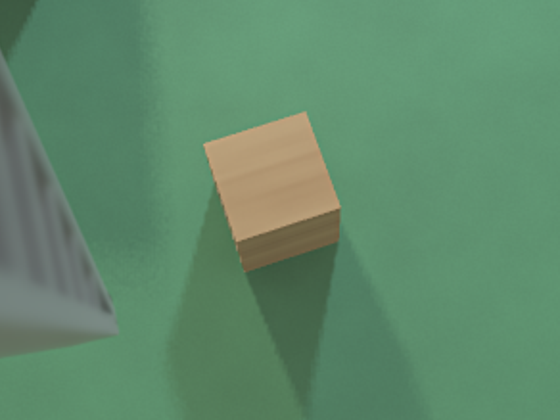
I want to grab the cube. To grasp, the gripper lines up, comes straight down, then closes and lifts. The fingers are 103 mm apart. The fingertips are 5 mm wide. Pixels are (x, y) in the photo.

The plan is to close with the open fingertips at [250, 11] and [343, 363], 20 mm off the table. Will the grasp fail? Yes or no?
No
